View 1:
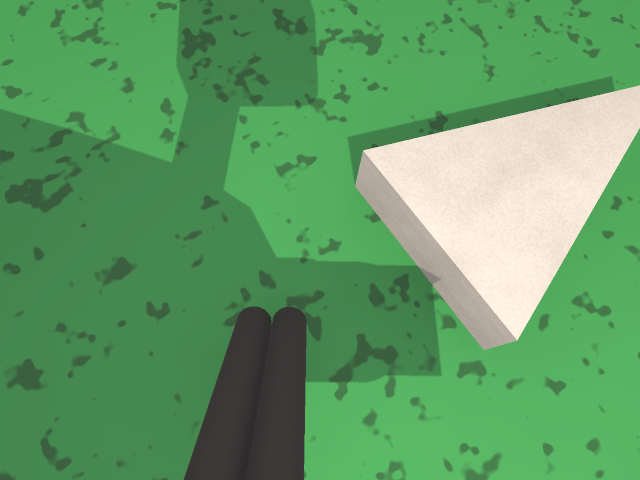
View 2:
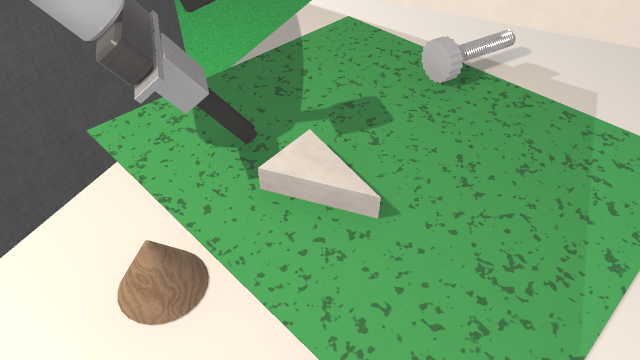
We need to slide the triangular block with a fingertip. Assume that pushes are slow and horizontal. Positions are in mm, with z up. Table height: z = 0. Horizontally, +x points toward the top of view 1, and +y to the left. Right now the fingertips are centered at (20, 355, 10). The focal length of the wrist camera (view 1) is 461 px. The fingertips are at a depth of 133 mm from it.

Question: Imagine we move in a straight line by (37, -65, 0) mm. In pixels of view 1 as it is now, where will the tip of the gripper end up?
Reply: (480, 212)

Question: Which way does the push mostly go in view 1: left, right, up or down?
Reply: right

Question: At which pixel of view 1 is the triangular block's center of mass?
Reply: (504, 197)

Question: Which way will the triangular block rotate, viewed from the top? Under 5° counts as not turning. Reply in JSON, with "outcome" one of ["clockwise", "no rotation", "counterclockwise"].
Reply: {"outcome": "no rotation"}
